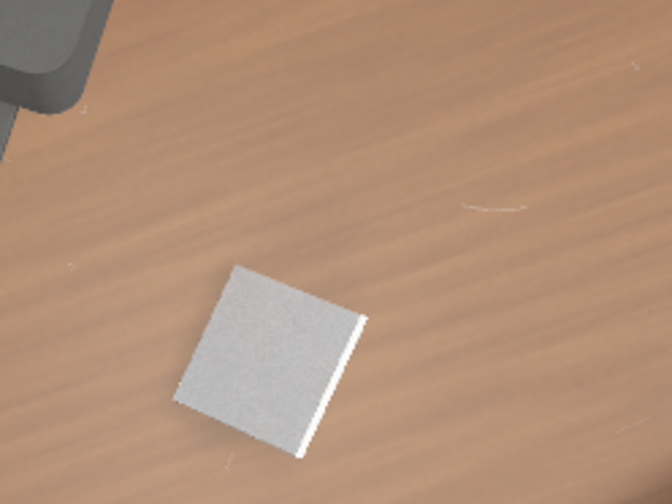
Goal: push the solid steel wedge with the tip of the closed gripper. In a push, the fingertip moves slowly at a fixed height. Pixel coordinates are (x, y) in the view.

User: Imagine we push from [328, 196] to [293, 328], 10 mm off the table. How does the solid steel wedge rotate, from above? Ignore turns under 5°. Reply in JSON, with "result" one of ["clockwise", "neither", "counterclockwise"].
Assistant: {"result": "neither"}
